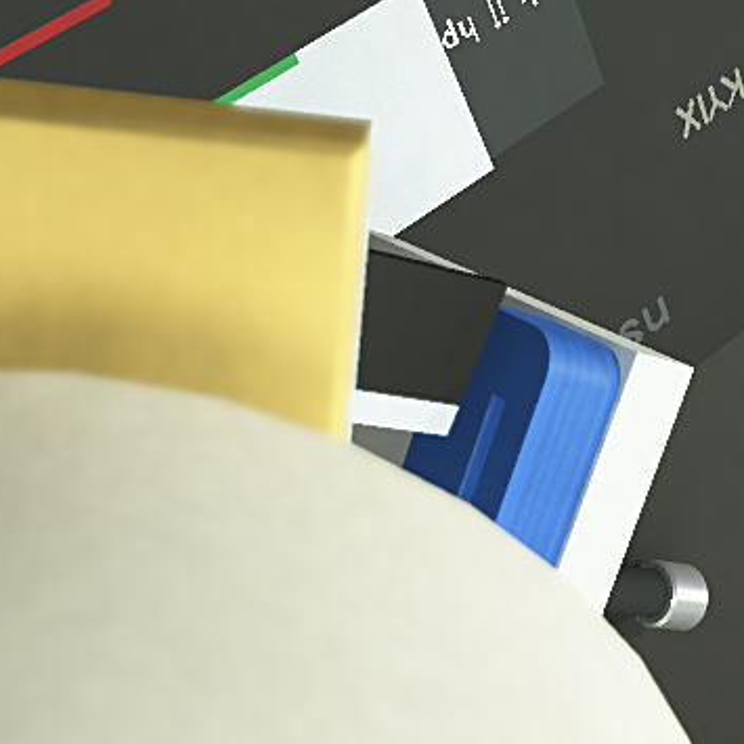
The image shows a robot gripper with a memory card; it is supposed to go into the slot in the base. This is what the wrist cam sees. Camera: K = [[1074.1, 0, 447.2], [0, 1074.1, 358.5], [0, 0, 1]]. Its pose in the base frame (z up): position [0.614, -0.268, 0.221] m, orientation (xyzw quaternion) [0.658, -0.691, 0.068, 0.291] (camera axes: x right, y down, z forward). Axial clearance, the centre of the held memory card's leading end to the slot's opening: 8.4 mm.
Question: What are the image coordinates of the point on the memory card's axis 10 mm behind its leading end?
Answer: (415, 348)

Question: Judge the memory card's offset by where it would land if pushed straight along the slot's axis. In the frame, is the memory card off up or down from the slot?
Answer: up

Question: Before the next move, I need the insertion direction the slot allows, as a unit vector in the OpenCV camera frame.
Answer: [0.81, 0.19, 0.55]

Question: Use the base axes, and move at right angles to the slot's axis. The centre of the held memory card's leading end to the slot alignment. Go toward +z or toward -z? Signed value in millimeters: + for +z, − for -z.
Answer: -2.5

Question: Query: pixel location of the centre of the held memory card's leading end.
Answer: (474, 359)

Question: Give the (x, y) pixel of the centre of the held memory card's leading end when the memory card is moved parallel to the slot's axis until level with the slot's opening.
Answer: (519, 370)

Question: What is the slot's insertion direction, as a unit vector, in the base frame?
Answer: [-0.33, -0.94, 0.00]

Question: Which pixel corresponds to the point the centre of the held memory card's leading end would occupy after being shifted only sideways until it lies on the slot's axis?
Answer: (426, 468)

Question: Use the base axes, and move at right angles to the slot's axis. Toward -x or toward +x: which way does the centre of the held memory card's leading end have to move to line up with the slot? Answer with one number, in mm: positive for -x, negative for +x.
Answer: +16.9

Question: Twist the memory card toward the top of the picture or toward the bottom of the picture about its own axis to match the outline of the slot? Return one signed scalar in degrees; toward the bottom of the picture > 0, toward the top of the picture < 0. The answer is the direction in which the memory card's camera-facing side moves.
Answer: -9

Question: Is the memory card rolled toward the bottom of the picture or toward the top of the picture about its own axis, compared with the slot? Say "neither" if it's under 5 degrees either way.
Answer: down

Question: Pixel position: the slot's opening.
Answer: (471, 475)

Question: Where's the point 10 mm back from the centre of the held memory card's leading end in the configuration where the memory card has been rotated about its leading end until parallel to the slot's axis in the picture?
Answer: (416, 345)

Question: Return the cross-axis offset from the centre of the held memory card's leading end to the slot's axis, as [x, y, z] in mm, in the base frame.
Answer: [-16.9, 5.9, -2.5]

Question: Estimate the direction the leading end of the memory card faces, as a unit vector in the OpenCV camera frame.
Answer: [0.82, 0.15, 0.55]

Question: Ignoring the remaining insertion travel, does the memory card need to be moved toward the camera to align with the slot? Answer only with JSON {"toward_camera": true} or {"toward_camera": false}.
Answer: {"toward_camera": false}

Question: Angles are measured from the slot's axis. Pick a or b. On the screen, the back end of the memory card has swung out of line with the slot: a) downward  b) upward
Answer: a

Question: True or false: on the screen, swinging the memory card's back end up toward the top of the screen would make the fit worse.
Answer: False

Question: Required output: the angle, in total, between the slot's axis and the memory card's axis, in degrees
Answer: 2
